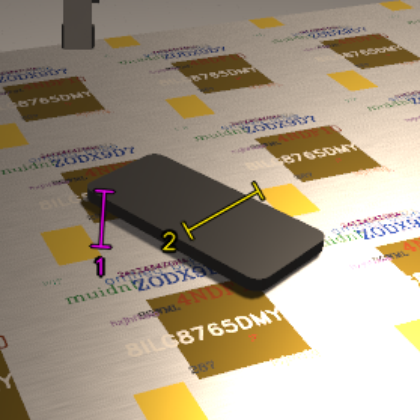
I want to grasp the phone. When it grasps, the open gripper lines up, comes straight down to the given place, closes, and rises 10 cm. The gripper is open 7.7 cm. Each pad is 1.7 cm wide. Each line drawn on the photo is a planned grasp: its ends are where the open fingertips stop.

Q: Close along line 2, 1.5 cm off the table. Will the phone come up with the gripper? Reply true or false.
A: false
